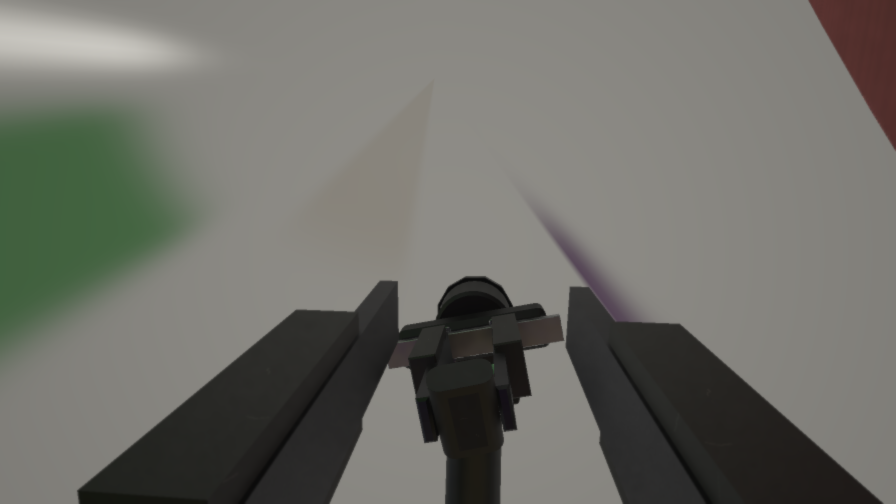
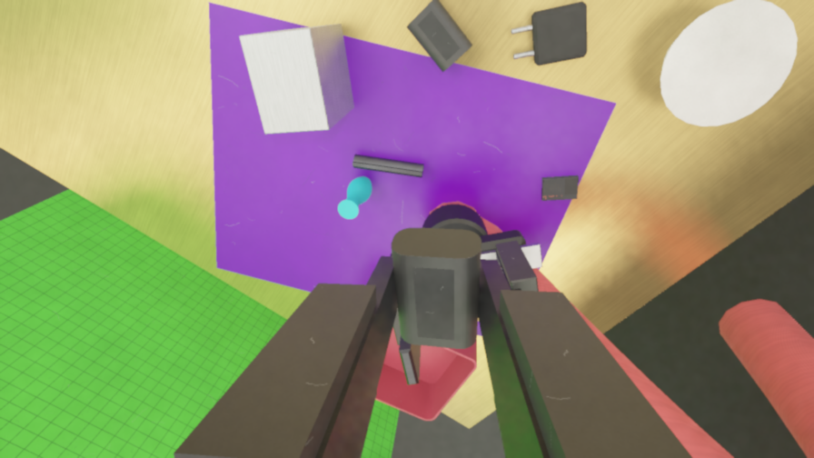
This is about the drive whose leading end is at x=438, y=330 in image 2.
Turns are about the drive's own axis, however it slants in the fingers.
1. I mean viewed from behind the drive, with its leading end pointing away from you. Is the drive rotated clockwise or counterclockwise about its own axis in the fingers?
Clockwise

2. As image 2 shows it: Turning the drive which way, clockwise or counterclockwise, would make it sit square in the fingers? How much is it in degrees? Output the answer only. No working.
6 deg counterclockwise

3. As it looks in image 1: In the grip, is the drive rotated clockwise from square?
No
